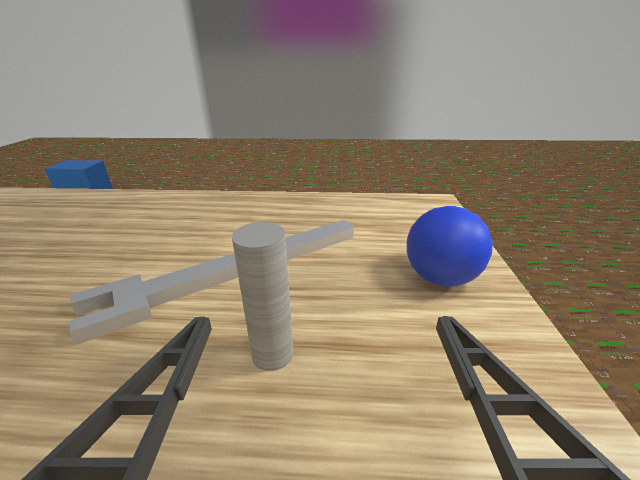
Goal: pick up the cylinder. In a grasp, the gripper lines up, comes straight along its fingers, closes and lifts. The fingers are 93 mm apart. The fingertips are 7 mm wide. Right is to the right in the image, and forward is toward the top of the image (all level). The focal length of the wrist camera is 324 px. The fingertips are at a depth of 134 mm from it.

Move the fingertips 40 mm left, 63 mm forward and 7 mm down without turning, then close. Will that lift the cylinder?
Yes
